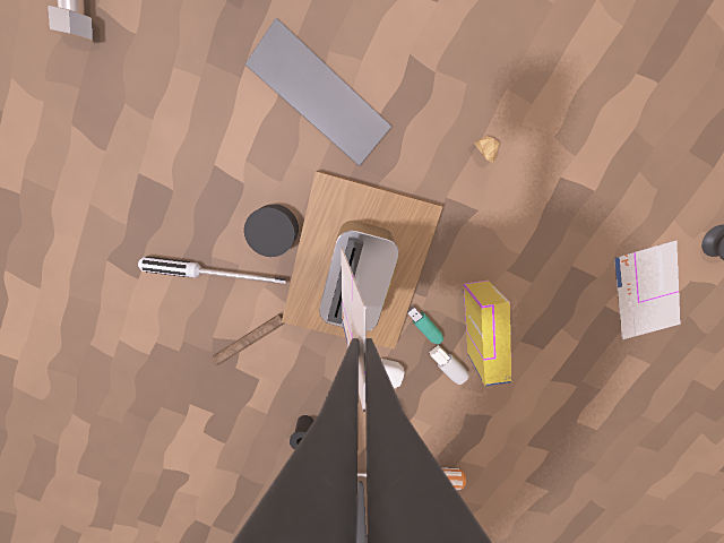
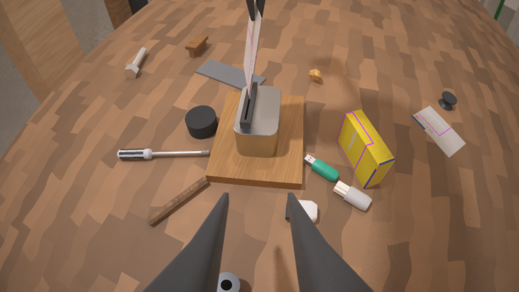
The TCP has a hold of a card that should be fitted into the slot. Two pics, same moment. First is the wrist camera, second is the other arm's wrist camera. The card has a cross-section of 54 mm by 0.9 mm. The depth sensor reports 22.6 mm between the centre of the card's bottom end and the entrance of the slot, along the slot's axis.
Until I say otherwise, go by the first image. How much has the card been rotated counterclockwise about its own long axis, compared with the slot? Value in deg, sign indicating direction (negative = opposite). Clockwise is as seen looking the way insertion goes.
15
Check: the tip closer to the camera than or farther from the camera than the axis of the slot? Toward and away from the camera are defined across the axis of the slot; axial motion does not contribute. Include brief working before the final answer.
The first image: tip at (342, 286), slot at (344, 283)
The second image: tip at (246, 80), slot at (249, 100)
Let g be the gap along the axis, d the offset away from the first image's camera, and s the offset to the right in the first image
s ≈ -1.4 mm
In the first image it looks 2.0 mm out along the axis: 0.35 g + 0.94 d + 0.01 s = 2.0
In the second image it looks 20.7 mm out along the axis: 0.72 g - 0.69 d - 0.03 s = 20.7
Solving: g = 22.7 mm, d = -6.3 mm
So: Closer
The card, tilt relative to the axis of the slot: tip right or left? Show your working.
Tip at (342, 286)
50 mm back along its center line: (353, 323)
If it were straight, that would be at (338, 320)
The difference has a component of 15.0 px right
At about 1.9 px/mm, that's 15.0 / 1.9 = 7.9 mm
Its rear end leans asin(7.9 / 50) = 9° that way, so its tip points left
So: Left
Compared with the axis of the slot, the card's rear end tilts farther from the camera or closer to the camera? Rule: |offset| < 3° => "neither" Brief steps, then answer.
Tip at (342, 286)
50 mm back along its center line: (353, 323)
If it were straight, that would be at (338, 320)
The difference has a component of 1.6 px farther from the camera
At about 1.72 px/mm, that's 1.6 / 1.72 = 0.9 mm
Its rear end leans asin(0.9 / 50) = 1° that way, so its tip points closer to the camera
So: neither
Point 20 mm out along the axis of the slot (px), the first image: (343, 294)
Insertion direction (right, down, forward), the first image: [-0.01, -0.31, 0.95]
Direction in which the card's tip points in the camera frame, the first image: [-0.16, -0.34, 0.92]
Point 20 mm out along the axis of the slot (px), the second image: (248, 86)
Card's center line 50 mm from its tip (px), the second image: (251, 40)
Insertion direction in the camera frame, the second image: [0.03, 0.60, 0.80]
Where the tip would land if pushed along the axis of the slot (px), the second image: (247, 96)
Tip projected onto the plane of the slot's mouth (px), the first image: (343, 275)
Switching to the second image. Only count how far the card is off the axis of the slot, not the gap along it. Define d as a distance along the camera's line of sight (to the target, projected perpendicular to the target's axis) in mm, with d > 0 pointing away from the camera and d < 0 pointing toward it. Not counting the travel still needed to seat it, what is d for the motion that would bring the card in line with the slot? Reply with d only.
-6.3
